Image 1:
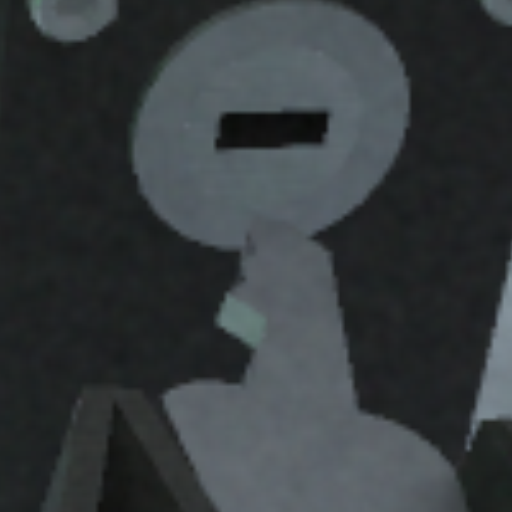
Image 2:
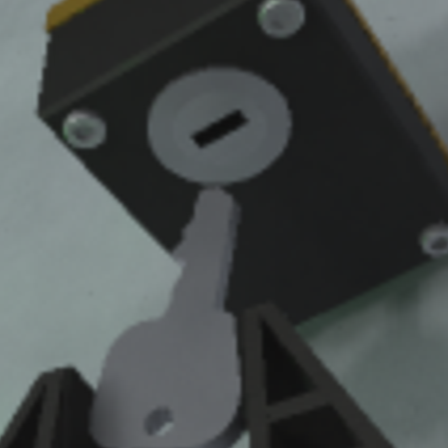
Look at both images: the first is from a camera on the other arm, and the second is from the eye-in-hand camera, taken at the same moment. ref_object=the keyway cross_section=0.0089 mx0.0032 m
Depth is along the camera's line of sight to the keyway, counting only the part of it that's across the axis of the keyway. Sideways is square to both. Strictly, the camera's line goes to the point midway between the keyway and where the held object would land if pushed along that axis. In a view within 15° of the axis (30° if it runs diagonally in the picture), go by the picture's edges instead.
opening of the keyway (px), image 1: (272, 129)
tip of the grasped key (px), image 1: (266, 232)
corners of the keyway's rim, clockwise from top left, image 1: (219, 113), (330, 108), (324, 145), (214, 150)
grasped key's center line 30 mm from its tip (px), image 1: (300, 483)
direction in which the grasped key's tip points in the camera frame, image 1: [0.07, -0.53, 0.84]
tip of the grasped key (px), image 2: (213, 193)
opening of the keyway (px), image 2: (219, 129)
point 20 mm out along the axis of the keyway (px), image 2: (229, 216)
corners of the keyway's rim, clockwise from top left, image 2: (189, 135), (238, 108), (249, 122), (201, 149)
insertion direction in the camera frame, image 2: [-0.04, -0.47, 0.88]
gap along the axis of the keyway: 10.4 mm
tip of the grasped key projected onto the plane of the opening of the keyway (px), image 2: (209, 150)
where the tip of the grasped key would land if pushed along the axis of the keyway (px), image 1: (223, 160)
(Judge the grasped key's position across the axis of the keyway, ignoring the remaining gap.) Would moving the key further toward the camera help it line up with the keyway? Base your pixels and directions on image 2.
Yes
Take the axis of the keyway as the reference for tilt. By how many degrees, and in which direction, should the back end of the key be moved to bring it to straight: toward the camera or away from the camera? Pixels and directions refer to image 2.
6°, toward the camera
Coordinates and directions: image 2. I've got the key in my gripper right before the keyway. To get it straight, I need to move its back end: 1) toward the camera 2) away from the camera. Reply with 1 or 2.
1
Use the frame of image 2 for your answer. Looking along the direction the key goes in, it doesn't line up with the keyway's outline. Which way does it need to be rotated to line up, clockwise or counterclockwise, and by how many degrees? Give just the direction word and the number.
counterclockwise 9
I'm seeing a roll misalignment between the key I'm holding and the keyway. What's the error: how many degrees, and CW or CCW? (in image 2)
9° CW
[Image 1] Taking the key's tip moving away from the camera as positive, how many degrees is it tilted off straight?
8°
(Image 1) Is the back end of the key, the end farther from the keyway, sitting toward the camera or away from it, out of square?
Toward the camera
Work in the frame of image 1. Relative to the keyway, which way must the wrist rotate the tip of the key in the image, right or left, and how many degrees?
Left, 11 degrees
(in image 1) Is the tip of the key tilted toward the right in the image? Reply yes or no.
yes
